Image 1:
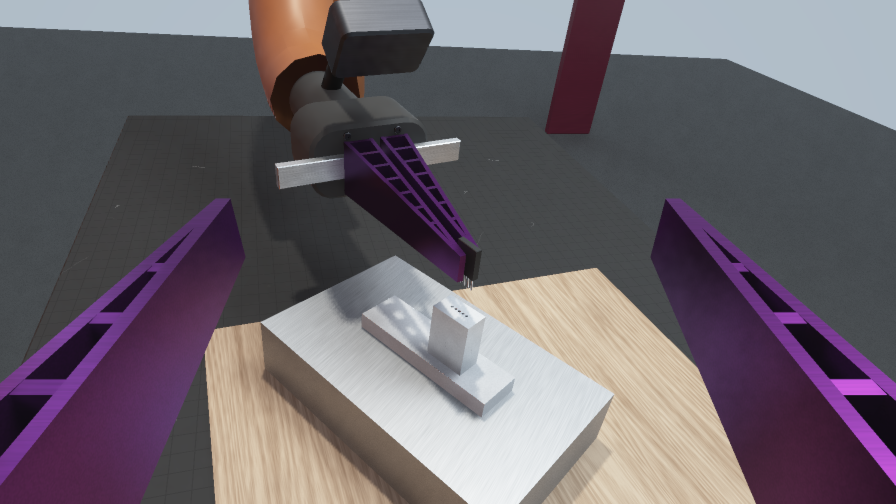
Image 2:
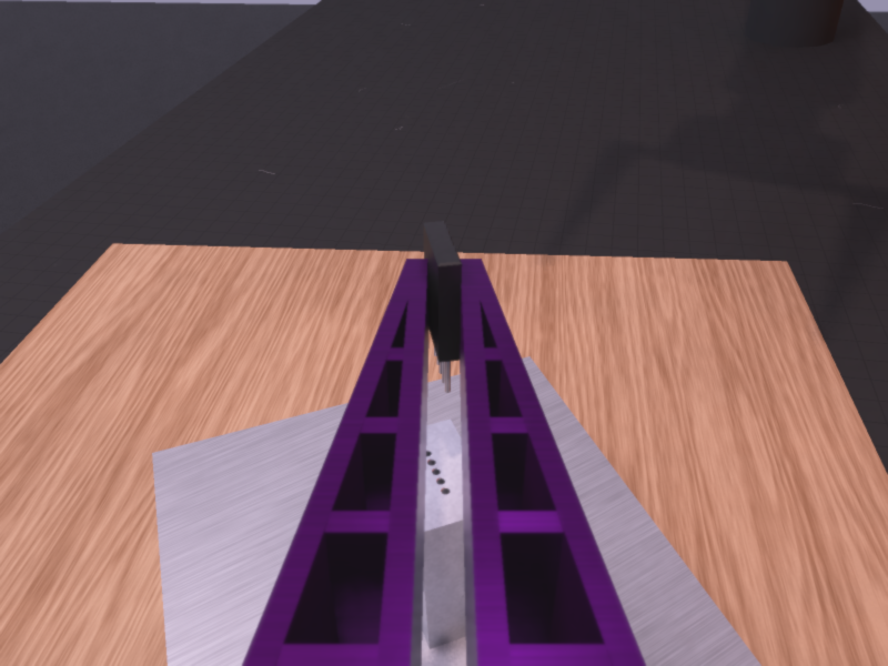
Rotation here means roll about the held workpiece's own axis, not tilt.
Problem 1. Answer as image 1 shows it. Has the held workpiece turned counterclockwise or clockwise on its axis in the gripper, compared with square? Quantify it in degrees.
counterclockwise, 10°
